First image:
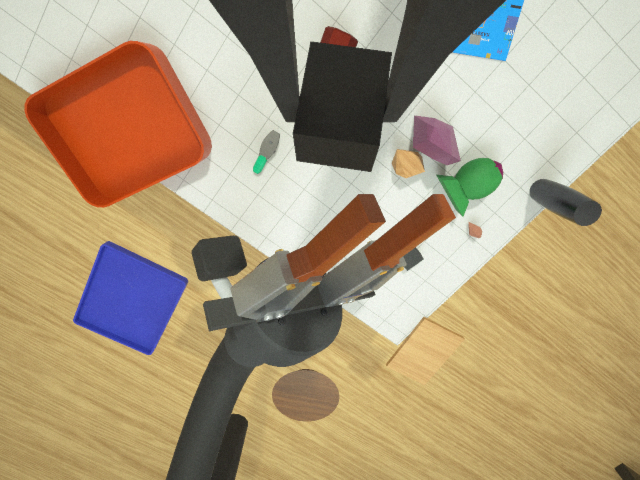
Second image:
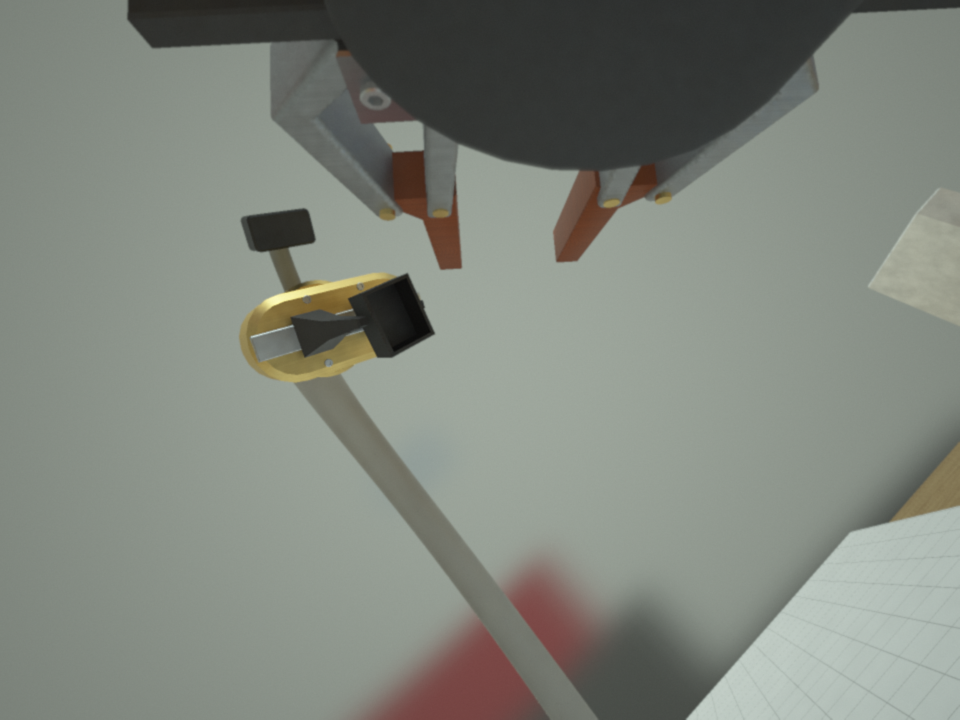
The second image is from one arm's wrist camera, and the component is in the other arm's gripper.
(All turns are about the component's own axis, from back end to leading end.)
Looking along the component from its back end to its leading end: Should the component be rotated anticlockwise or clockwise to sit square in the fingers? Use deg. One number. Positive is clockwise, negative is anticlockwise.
-9.0
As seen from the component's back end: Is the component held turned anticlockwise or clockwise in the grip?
clockwise
